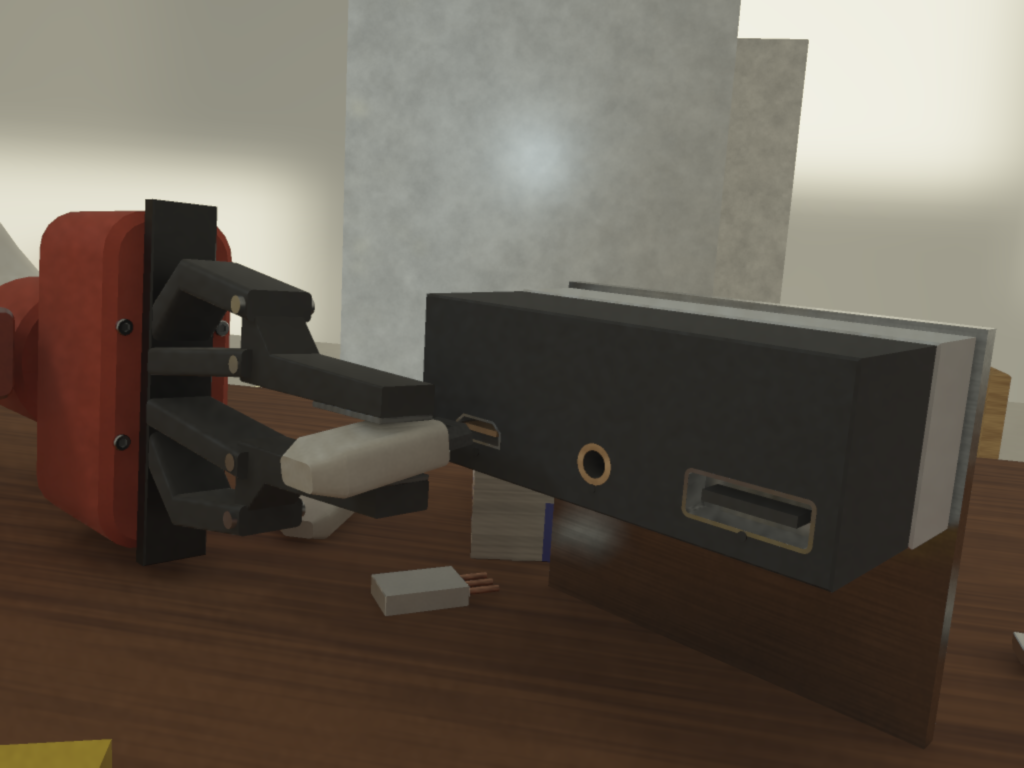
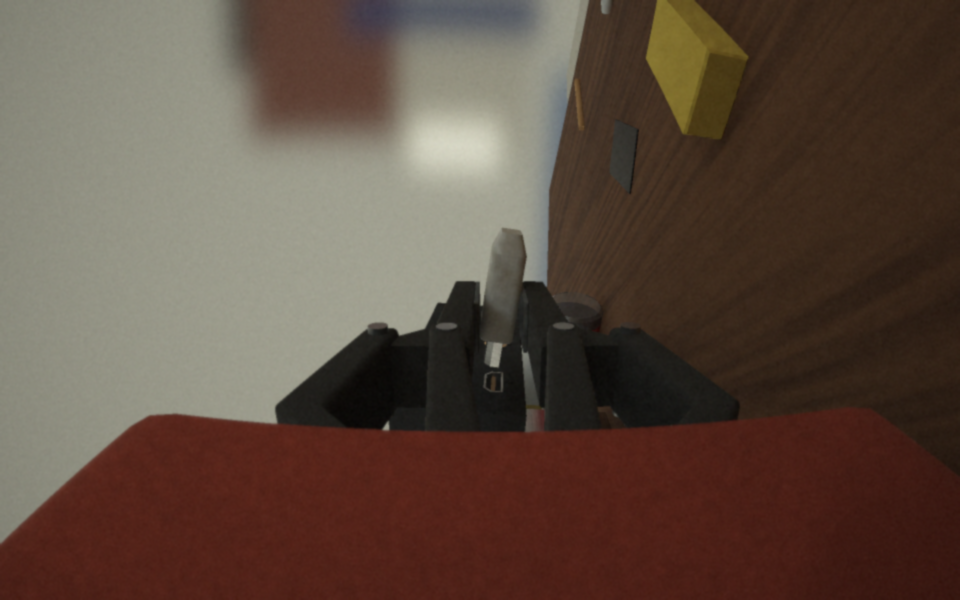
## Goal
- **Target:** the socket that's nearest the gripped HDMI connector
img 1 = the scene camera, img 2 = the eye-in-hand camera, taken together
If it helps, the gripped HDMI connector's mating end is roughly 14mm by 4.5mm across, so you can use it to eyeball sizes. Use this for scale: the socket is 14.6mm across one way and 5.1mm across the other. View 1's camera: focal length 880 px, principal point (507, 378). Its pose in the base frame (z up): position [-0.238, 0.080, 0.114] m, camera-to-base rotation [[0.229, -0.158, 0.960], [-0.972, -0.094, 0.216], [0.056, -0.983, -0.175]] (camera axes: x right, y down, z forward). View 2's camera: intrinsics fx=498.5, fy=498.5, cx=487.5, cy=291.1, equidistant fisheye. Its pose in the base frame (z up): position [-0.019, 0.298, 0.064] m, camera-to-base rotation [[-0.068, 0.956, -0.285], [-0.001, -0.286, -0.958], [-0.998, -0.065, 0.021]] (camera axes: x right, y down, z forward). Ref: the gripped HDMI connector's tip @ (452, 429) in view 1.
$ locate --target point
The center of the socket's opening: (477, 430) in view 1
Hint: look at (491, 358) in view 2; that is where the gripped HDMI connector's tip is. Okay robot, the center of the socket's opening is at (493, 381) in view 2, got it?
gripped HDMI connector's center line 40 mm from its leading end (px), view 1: (306, 471)
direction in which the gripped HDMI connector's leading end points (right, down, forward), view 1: [0.70, -0.18, 0.69]
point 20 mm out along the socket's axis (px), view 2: (497, 324)
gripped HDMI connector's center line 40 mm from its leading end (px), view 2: (510, 238)
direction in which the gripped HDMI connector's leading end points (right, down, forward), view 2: [-0.15, 0.96, 0.25]
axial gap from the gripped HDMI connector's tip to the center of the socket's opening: 0.82 cm
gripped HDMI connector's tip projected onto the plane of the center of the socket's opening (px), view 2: (489, 381)
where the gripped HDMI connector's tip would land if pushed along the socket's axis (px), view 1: (477, 424)
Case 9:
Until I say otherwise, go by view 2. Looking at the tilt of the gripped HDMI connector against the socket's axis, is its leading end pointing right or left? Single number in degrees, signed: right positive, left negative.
-5
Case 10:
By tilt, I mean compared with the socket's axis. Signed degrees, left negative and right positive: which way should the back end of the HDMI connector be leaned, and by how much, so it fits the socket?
-5°
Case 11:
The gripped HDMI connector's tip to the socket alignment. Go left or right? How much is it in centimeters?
right, 0.13 cm
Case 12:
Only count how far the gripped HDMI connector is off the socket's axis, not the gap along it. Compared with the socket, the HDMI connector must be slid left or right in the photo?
Right
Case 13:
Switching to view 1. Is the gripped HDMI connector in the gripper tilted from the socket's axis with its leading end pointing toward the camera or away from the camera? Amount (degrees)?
toward, 2 degrees
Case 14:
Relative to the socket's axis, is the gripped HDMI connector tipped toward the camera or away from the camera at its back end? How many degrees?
away, 2 degrees
